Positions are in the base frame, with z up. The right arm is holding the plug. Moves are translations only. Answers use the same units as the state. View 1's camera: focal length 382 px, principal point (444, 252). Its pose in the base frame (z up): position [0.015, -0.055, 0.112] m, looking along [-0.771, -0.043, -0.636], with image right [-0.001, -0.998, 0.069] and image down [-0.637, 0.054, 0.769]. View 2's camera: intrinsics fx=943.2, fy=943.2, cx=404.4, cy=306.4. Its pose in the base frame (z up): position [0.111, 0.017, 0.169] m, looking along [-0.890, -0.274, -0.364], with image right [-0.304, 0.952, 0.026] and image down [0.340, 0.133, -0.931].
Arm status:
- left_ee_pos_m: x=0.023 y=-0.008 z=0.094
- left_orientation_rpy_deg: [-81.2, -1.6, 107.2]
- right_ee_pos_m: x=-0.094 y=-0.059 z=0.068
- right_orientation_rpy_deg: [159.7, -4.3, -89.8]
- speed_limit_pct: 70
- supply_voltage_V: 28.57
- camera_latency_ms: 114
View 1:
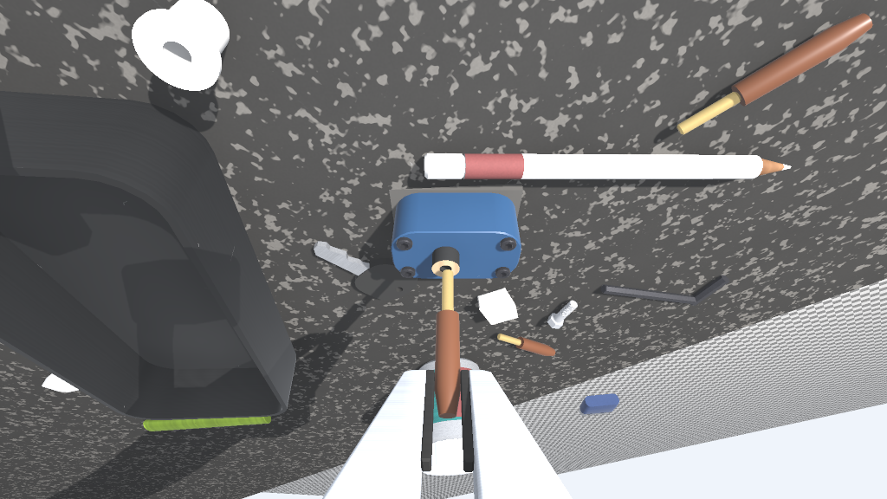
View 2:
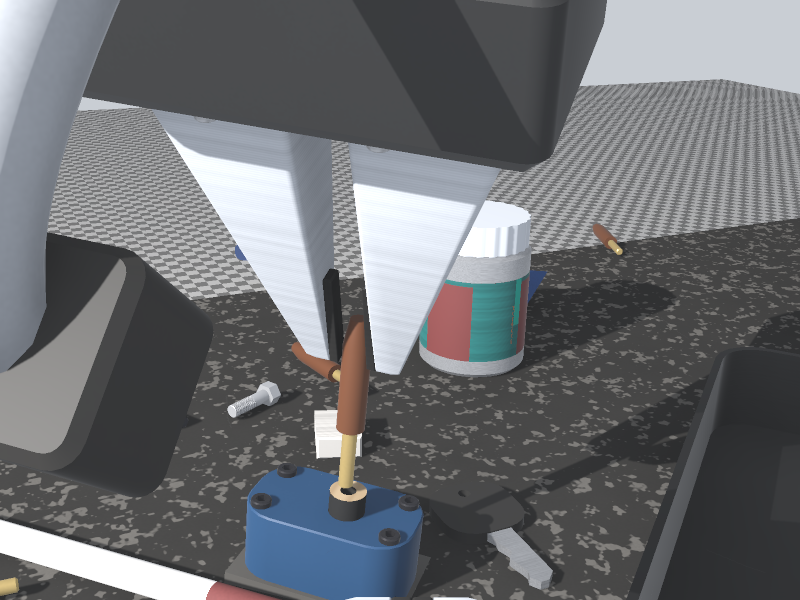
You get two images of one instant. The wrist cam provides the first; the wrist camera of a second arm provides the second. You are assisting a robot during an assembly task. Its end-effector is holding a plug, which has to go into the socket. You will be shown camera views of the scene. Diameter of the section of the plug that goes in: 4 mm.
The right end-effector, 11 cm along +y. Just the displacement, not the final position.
x=0.000 y=0.110 z=0.000
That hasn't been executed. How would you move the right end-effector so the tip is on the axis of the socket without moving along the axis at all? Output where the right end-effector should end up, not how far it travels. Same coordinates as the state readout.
x=-0.095 y=-0.058 z=0.068
